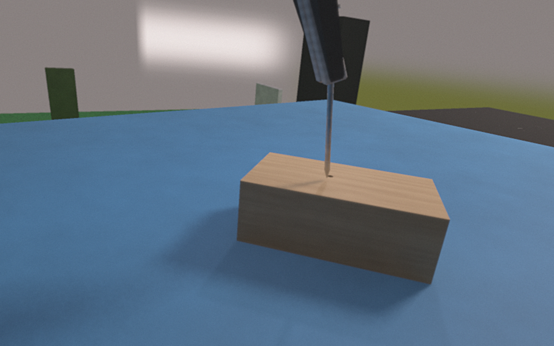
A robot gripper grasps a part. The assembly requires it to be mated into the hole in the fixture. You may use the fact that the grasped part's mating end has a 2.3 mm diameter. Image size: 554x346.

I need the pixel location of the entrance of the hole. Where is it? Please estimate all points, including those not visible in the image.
(330, 176)
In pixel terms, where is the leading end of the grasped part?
(326, 177)
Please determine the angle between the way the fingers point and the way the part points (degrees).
16
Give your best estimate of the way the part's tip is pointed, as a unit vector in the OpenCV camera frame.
[0.01, 0.93, 0.36]
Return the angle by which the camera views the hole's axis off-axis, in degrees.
70
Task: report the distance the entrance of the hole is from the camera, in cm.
15.4 cm
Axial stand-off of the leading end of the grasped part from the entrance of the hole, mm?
1 mm
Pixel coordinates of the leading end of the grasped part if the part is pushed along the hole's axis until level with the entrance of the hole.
(326, 180)
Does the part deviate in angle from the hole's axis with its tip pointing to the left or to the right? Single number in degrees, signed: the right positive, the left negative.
6
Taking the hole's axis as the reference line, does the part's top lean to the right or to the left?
left
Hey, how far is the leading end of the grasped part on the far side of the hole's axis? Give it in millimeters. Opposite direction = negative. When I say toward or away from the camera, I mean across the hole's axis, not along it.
-5
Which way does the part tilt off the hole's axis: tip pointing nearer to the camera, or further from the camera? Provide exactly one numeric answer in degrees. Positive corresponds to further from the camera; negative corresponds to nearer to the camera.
2
